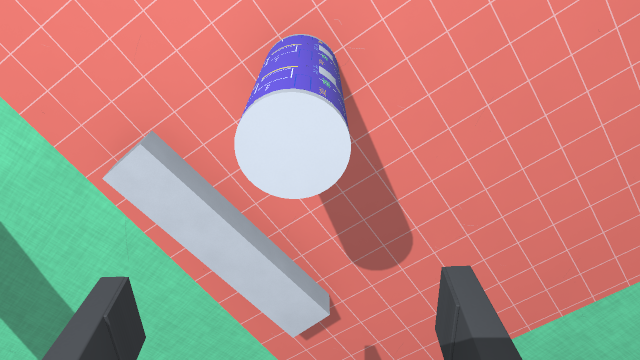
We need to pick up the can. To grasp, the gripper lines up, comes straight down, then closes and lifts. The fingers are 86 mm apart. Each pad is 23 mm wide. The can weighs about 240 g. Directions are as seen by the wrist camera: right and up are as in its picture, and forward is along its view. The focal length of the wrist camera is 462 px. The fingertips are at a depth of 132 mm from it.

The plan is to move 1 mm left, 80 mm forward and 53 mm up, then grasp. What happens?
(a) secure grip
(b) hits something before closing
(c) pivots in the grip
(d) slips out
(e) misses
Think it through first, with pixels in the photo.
Open fingertips: [204, 145] and [391, 139]
Their height above the table: 131 mm
Way in: clear.
The fingers overlap it by 3 mm from their tips.
Width at the pads: 51 mm
Once gripped, the pads press on it head-on.
Weight: about 240 g
Center of mass: [298, 102], 2 mm horizontally from the middle of where it's gripped
The pads can hold that.
Answer: a

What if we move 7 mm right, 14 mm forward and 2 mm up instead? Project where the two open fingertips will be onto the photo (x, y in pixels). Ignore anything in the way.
[178, 291] and [449, 282]

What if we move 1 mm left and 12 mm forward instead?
[149, 297] and [424, 288]

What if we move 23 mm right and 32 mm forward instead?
[237, 283] and [480, 275]

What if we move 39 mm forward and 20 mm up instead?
[179, 224] and [410, 216]

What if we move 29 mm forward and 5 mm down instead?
[170, 299] and [416, 292]

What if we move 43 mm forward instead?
[182, 276] and [408, 269]
